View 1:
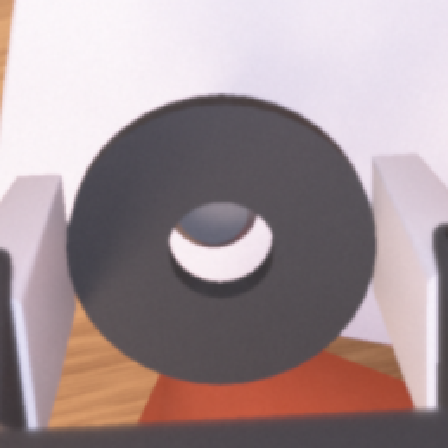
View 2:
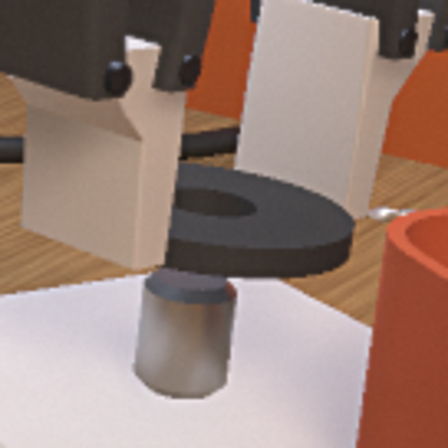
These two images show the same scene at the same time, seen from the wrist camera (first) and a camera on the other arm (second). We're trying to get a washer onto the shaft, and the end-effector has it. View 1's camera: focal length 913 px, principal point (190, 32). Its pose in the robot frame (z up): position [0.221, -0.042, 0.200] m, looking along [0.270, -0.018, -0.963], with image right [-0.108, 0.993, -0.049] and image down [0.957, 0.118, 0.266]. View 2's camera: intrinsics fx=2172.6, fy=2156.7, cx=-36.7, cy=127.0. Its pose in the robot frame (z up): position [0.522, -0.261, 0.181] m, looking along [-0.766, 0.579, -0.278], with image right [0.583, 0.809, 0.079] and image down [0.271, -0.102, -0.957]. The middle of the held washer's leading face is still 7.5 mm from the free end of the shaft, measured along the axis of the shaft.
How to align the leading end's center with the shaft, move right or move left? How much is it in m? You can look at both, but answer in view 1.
0.0014 m left
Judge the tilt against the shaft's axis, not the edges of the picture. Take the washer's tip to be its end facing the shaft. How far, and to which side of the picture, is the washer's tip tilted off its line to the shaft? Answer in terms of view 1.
3° to the left
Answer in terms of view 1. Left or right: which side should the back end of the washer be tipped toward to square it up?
Left
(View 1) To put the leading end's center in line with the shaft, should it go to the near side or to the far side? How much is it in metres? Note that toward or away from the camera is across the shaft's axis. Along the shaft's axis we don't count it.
0.0001 m to the near side
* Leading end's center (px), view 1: (220, 235)
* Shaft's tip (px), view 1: (212, 211)
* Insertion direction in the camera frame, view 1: [0.05, -0.27, 0.96]
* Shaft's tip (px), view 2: (191, 277)
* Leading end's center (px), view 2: (203, 231)
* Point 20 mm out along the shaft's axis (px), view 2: (205, 156)
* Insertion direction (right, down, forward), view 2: [-0.08, 0.96, 0.28]
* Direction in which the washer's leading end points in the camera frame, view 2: [-0.11, 0.96, 0.25]
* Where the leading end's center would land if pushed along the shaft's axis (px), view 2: (198, 276)
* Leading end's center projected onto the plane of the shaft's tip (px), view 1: (221, 212)
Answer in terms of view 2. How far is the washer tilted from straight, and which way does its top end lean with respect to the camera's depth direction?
2 degrees, top end away from the camera
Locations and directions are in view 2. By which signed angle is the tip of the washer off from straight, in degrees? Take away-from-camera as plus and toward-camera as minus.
-2°
